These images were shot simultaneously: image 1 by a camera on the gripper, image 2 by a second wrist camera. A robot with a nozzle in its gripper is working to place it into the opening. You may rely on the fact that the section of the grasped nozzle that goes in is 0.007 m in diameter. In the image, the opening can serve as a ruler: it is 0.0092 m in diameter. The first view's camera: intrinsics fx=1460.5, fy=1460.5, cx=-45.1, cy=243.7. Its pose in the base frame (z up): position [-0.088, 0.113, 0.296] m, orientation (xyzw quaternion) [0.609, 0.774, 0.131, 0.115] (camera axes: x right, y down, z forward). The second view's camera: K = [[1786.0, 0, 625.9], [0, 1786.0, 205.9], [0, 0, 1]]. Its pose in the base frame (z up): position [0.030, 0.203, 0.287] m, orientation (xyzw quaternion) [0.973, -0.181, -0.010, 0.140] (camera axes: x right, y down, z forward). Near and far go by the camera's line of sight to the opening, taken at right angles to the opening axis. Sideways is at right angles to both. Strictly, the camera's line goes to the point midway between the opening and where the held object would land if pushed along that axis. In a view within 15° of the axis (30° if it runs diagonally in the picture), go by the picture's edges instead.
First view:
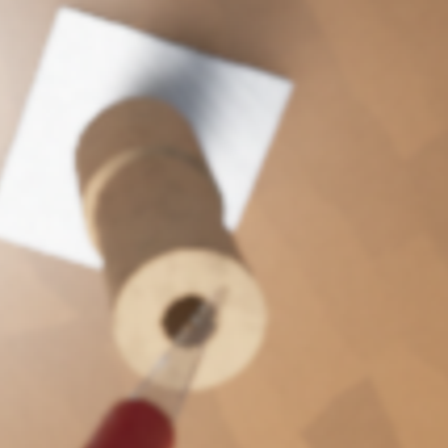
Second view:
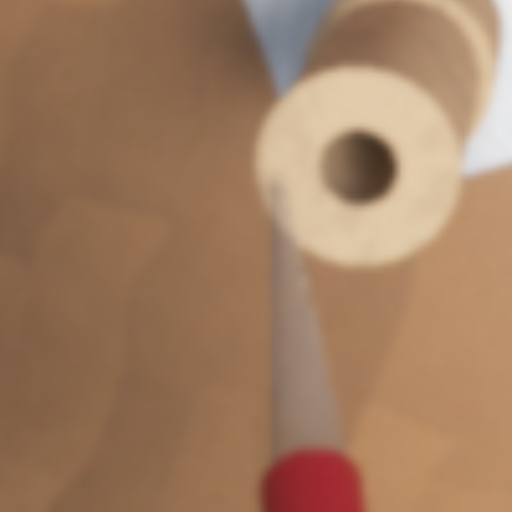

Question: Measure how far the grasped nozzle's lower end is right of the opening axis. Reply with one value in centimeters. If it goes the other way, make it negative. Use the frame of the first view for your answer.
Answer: 0.65
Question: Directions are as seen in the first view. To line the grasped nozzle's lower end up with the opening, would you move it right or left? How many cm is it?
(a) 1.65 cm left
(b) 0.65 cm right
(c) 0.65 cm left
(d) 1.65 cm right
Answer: c
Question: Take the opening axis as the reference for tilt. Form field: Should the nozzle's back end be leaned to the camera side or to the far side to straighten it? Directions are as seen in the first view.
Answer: The back end should be leaned 8° to the far side.
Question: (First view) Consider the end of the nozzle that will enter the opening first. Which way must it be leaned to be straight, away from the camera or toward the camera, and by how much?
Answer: Toward the camera, 8°
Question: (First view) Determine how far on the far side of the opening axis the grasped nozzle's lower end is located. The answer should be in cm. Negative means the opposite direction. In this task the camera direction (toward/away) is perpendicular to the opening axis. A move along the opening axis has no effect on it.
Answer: -0.52
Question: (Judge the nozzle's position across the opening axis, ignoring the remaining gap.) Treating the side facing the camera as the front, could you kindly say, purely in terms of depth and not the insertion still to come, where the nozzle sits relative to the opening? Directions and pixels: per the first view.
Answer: In front of it
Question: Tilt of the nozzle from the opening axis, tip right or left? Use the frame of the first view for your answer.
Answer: Right
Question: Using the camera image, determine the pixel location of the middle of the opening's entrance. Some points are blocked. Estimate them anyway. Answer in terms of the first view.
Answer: [189, 321]
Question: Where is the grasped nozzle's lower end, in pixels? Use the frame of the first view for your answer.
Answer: [224, 289]
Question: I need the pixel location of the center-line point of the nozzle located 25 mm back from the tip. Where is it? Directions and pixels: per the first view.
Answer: [186, 352]
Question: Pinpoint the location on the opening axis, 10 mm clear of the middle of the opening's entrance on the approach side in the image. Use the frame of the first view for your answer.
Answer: [198, 348]
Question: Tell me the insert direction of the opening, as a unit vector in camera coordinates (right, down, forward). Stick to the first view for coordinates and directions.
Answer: [0.02, -0.34, 0.94]
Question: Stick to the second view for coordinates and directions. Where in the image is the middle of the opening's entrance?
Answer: [359, 168]
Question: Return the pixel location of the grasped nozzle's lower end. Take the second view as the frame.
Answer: [278, 186]
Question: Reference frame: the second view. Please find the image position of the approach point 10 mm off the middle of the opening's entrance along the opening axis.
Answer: [348, 191]
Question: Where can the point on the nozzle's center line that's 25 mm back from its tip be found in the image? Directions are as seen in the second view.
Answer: [293, 320]
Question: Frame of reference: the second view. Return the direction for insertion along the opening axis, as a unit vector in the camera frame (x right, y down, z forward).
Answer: [-0.03, -0.28, 0.96]
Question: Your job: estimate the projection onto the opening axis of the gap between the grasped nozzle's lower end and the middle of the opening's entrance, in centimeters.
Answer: 0.49
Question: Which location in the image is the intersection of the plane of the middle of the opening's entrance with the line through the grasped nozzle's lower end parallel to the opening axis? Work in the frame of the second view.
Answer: [285, 175]
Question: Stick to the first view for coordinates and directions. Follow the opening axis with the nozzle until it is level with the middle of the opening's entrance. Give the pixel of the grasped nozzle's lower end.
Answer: [219, 276]
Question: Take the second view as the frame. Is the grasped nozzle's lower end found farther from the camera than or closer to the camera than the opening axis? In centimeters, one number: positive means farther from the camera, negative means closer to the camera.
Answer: 0.46
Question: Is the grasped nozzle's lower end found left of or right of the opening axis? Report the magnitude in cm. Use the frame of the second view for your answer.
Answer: 0.69 cm left
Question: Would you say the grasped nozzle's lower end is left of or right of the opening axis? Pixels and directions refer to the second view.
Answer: Left
